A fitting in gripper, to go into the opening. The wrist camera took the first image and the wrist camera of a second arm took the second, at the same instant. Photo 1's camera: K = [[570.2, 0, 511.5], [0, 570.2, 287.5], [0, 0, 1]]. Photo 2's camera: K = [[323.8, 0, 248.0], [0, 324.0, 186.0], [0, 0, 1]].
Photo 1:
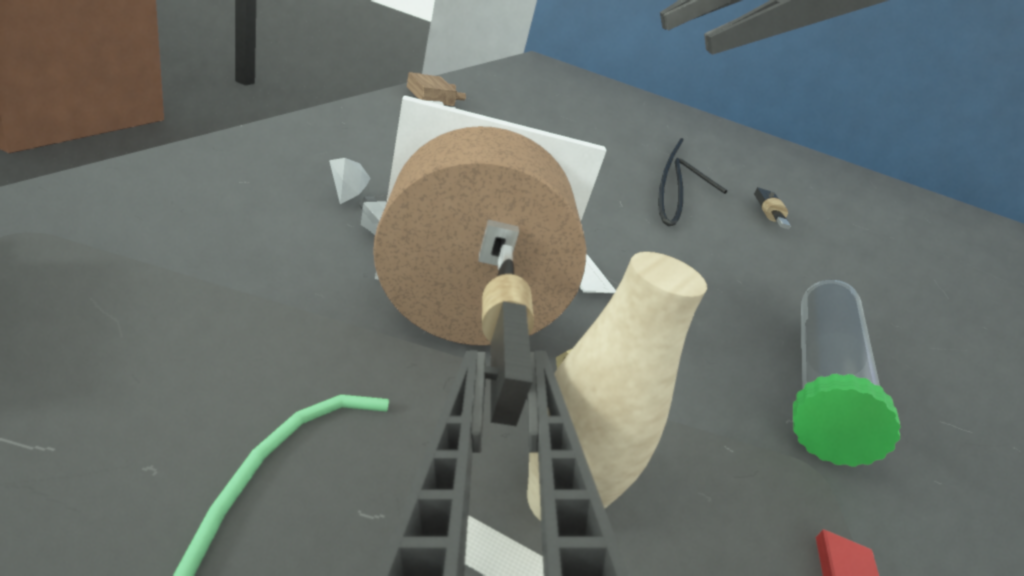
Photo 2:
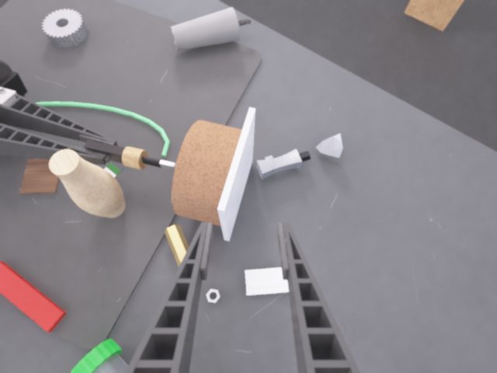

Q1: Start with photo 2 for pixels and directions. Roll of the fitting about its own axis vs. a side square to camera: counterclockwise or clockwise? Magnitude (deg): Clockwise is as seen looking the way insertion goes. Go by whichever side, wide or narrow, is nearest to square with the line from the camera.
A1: Unclear from this view: somewhere between 9° counterclockwise and 57° counterclockwise. A closer look or another angle would help.
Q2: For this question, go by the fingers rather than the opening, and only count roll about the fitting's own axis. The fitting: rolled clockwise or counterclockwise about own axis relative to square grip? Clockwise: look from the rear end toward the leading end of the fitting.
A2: clockwise
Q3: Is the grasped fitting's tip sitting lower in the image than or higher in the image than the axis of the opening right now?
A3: lower
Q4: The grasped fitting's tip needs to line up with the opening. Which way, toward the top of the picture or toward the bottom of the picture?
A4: up
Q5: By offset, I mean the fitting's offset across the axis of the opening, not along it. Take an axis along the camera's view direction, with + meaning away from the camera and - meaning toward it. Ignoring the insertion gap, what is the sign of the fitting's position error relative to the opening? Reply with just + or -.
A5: -
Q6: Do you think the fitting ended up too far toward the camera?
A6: Yes
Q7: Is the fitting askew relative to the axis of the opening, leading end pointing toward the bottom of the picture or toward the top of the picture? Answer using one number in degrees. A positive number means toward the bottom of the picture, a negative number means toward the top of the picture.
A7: -2
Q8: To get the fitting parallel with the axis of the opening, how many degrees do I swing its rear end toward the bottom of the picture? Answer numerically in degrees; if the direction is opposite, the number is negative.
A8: -2
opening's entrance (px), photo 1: x=498, y=247
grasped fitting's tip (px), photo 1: x=505, y=253
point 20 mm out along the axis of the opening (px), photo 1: x=497, y=277
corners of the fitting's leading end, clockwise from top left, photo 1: x=502, y=243, x=512, y=245, x=507, y=263, x=497, y=261
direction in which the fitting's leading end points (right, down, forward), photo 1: [-0.03, -0.56, 0.83]
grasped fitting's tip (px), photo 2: x=175, y=166
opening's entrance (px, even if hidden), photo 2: x=181, y=165
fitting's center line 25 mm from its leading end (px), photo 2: x=144, y=160
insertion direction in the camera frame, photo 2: [0.97, 0.24, -0.08]
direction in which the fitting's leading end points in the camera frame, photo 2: [0.97, 0.21, -0.09]
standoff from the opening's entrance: 4.0 mm
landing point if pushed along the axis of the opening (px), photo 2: x=180, y=168
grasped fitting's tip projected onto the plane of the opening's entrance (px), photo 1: x=505, y=248
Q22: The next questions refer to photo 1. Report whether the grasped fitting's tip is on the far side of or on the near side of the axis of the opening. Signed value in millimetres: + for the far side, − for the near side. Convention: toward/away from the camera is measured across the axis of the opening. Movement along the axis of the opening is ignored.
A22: 0.5
